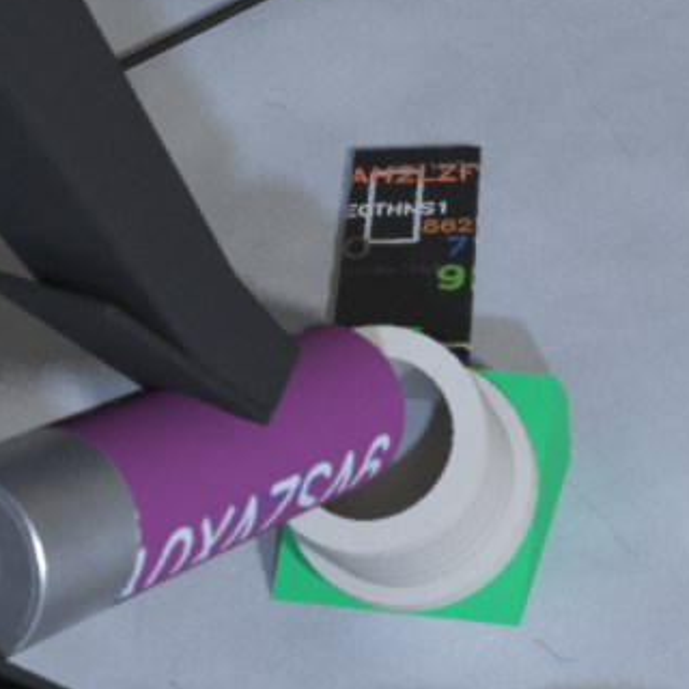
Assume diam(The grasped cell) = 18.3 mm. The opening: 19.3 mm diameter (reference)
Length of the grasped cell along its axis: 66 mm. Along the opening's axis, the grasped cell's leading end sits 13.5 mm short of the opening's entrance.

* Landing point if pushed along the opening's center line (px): (360, 435)
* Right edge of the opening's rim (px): (453, 435)
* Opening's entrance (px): (370, 437)
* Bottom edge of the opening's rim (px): (366, 521)
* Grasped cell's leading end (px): (333, 405)

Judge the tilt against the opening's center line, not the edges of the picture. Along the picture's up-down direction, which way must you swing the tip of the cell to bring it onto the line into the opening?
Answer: Downward

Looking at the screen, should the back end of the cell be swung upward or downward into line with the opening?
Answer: upward
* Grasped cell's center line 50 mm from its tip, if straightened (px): (211, 270)

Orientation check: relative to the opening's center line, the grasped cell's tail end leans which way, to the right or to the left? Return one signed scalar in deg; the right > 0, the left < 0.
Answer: -18

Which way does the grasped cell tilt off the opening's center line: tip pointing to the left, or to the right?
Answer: Right
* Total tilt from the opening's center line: 32°
